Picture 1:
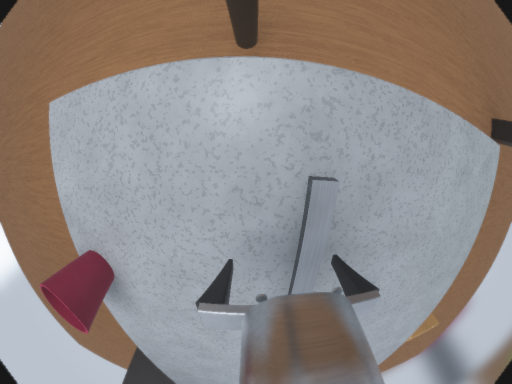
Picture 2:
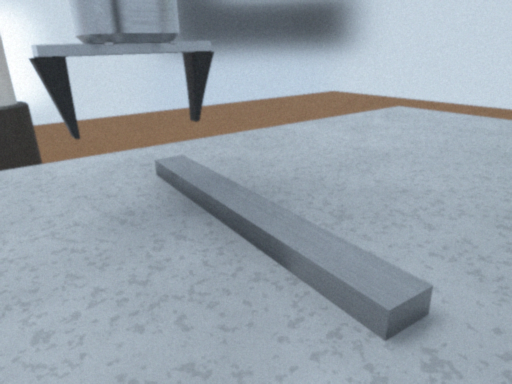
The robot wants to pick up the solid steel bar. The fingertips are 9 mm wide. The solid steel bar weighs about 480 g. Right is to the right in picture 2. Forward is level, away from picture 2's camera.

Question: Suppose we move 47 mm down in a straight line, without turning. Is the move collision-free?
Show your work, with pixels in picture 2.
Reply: Path of the gripper's tip: [140, 128] to [150, 201]
Height above the table: 47 mm to 0 mm
After 35 mm, a finger hits the solid steel bar at [200, 173].
Answer: No
